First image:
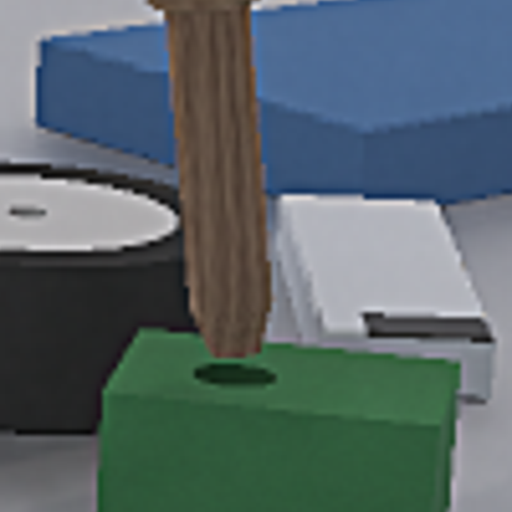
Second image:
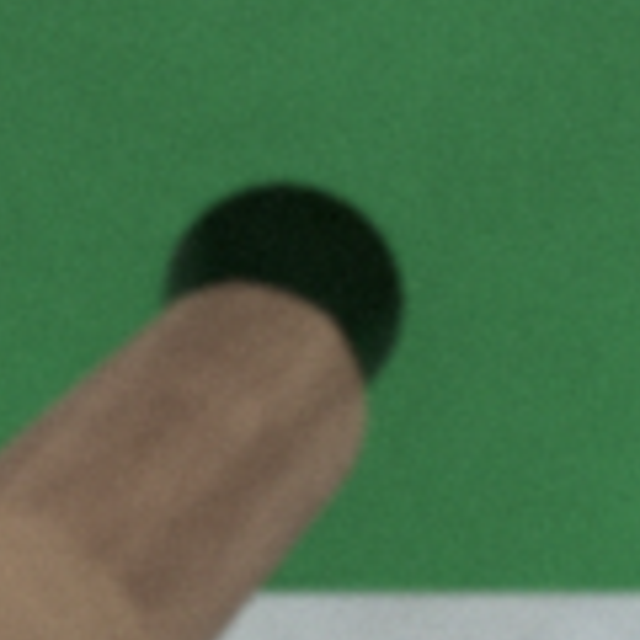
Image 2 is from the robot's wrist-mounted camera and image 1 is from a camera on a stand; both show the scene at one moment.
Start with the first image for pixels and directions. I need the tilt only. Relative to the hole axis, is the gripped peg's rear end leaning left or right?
Left

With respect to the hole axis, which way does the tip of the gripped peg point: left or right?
Right

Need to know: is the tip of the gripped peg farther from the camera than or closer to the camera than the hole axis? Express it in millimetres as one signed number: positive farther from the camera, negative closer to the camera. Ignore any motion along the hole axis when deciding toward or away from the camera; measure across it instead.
-2.0

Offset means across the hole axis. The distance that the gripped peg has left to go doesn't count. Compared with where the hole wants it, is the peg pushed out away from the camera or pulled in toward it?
Pulled in

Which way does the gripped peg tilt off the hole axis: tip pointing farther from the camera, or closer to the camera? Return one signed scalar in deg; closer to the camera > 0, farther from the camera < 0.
0.2

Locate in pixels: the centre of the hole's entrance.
x=234, y=375

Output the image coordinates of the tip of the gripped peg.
x=235, y=351

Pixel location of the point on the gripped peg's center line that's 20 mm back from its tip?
x=220, y=176

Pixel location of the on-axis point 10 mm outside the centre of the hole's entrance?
x=240, y=289

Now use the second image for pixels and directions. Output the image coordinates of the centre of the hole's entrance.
x=282, y=301

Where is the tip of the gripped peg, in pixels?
x=278, y=371

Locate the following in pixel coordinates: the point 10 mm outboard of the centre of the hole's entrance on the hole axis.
x=258, y=359

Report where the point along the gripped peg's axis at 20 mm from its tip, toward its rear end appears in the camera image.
x=136, y=518

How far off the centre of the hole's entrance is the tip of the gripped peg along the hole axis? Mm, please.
3.3 mm

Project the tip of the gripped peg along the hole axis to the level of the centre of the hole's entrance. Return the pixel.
x=286, y=352

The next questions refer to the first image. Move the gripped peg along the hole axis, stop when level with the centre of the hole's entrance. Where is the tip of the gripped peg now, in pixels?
x=233, y=380
